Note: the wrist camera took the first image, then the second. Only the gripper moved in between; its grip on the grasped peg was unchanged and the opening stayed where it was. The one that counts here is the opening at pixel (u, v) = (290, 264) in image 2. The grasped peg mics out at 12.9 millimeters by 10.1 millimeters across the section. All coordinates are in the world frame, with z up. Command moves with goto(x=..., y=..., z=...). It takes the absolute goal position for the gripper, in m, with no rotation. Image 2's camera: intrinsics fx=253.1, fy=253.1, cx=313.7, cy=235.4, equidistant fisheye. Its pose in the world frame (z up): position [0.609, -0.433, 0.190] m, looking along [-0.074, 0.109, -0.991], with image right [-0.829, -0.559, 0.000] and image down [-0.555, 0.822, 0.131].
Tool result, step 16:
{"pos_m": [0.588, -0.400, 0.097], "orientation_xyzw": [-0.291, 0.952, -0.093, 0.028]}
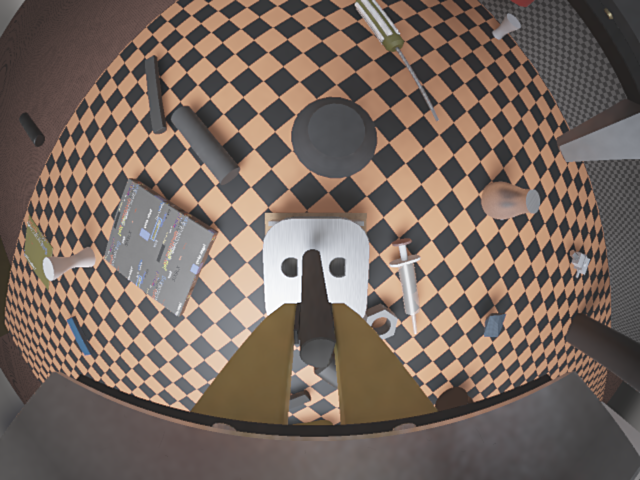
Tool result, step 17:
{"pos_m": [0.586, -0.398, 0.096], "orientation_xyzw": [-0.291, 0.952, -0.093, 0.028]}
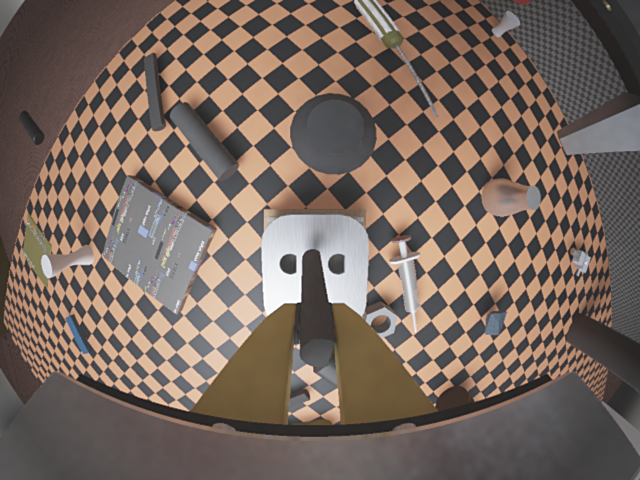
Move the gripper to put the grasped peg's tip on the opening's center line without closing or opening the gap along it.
goto(x=0.595, y=-0.385, z=0.096)
